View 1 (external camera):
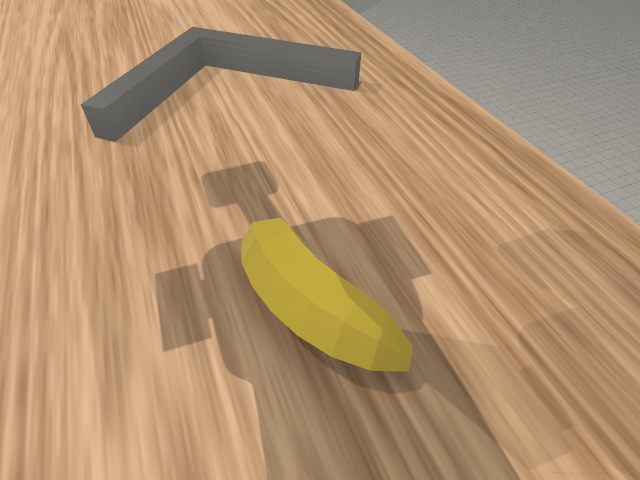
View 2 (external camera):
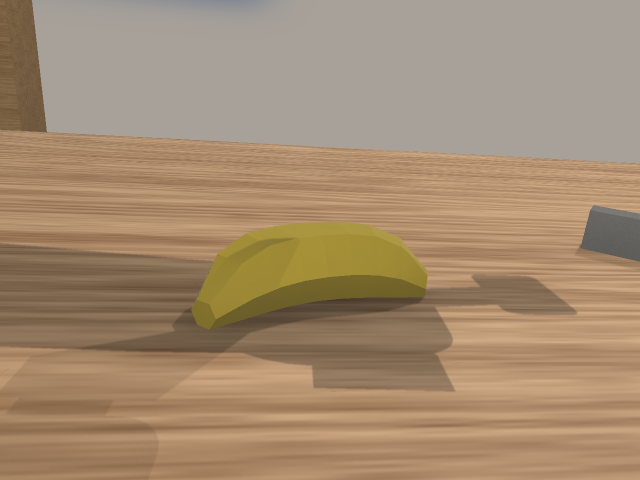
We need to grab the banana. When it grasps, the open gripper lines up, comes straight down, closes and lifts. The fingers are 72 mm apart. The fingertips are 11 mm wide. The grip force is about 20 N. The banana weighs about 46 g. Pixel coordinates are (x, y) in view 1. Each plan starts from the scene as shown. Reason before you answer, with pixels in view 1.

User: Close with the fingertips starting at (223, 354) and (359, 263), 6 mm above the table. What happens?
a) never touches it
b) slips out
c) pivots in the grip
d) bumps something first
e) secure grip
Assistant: Way in: clear.
The fingers overlap it by 21 mm from their tips.
Width at the pads: 32 mm
Once gripped, the pads press on it head-on.
Weight: about 46 g
Center of mass: (308, 288), 3 mm horizontally from the middle of where it's gripped
The pads can hold that.
Answer: e

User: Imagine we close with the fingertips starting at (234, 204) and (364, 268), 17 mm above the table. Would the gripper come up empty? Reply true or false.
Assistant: Way in: clear.
The fingers overlap it by 9 mm from their tips.
They meet a corner or a slope.
That's too steep for friction to hold.
Answer: true
